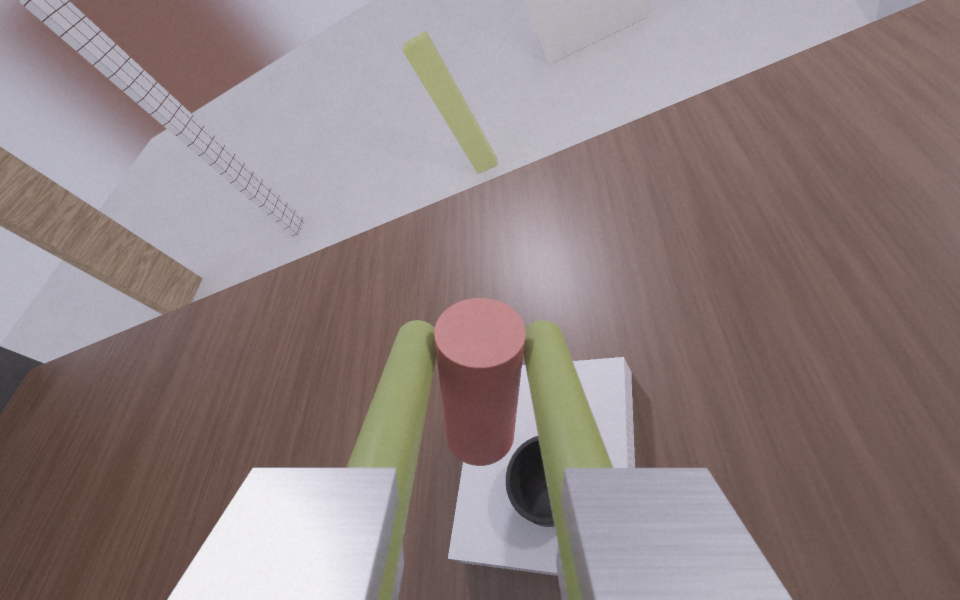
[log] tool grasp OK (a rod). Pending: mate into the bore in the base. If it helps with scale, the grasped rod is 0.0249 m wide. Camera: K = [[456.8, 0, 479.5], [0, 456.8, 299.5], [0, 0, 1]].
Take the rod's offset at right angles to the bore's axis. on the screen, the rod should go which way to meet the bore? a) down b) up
a
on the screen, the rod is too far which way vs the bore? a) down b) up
b
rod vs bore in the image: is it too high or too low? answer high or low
high
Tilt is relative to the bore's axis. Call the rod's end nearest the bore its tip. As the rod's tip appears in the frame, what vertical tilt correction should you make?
Tip tilted up
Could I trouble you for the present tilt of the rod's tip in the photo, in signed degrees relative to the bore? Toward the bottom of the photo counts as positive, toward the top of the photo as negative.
+7°
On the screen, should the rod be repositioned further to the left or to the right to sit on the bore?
It should be repositioned further to the right.
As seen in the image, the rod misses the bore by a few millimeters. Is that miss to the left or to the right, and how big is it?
To the left, 16.2 mm
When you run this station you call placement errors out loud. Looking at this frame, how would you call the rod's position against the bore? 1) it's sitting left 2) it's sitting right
1
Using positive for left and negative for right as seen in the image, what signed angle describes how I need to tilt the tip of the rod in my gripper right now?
-26°
